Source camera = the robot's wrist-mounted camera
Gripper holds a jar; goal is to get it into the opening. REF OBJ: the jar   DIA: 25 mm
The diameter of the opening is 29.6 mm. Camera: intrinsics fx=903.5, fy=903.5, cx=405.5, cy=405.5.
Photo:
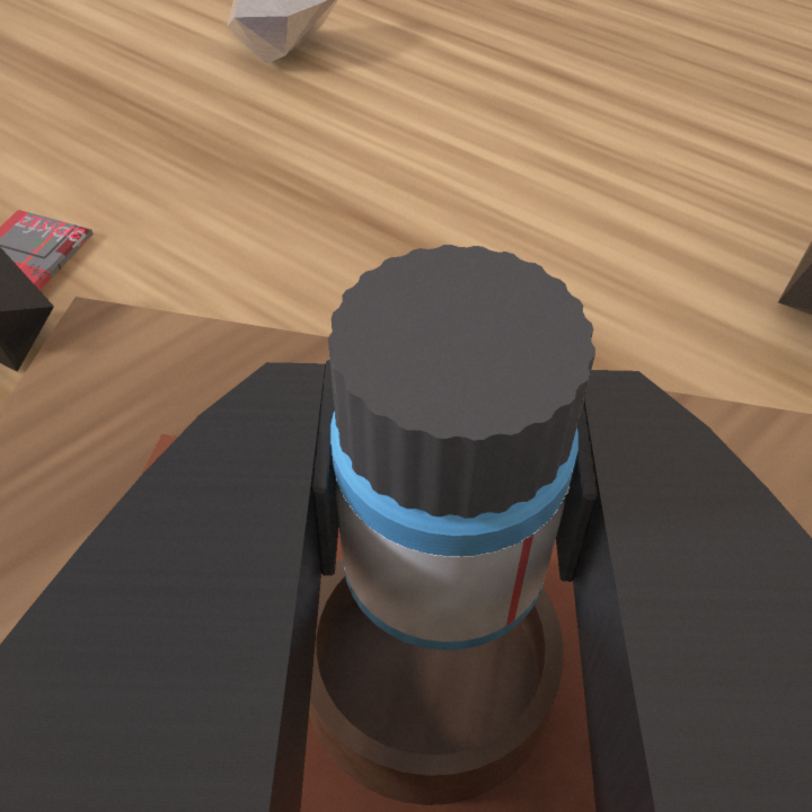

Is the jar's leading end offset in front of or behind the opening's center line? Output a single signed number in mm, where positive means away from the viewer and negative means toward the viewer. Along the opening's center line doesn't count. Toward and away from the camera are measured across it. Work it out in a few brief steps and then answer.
Bottom at (443,562), opening at (430,639)
Gap along the axis ≈ 9.6 mm
Pushed straight in, it lands at (441,599)
Its miss has a component of 40.8 px away from the viewer
Scale that way ≈ 6.95 px/mm
Offset = 40.8 / 6.95 = 5.9 mm
Answer: 5.9
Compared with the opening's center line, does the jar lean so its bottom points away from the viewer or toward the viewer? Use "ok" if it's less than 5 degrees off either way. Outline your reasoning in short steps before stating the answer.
If it were straight, the jar would be seen about 31° from end-on
It's seen about 29° from end-on
Its back end leans 31 - 29 = 2° toward the viewer, so its bottom points away from the viewer
Answer: ok
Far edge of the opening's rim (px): (437,541)
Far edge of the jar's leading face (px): (448,492)
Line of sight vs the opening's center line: 26 degrees
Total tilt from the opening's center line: 2 degrees
